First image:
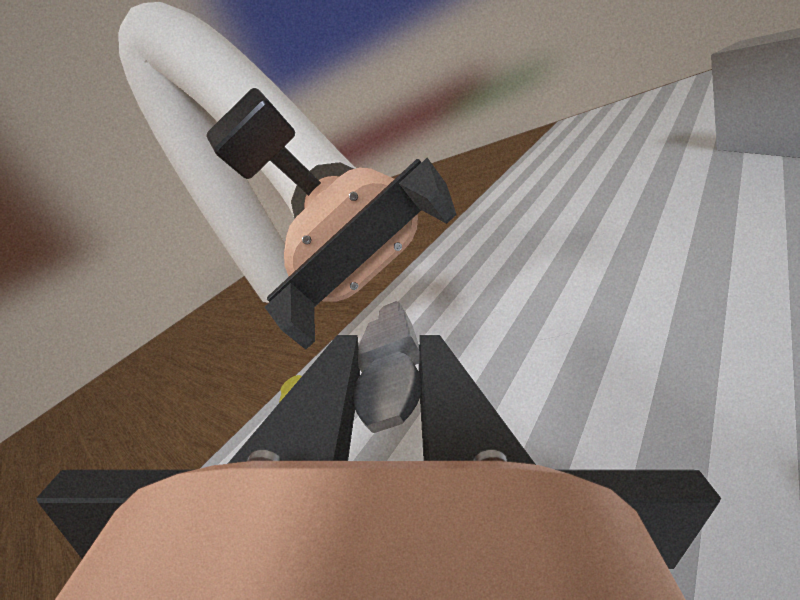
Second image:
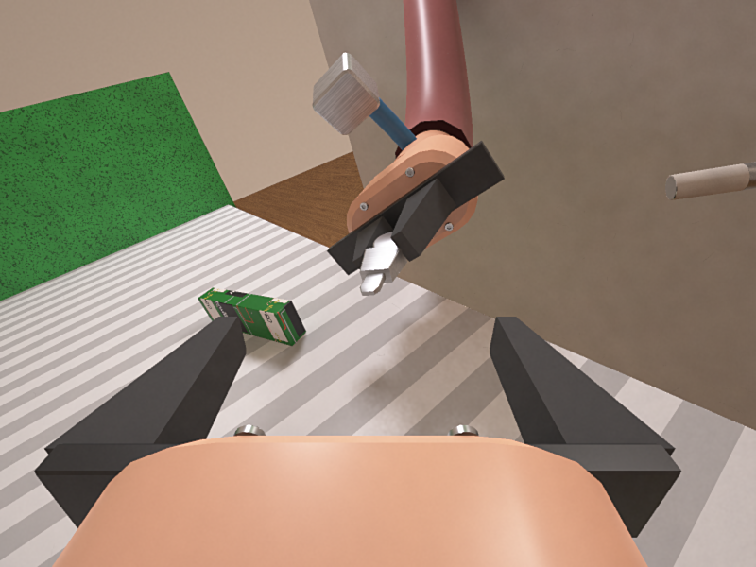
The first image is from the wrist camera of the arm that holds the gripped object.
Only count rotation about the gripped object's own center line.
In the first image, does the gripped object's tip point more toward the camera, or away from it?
Away

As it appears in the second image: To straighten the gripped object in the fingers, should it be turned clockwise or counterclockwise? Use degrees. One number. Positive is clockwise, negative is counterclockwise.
-25

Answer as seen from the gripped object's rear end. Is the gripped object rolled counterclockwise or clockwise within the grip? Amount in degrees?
25° counterclockwise
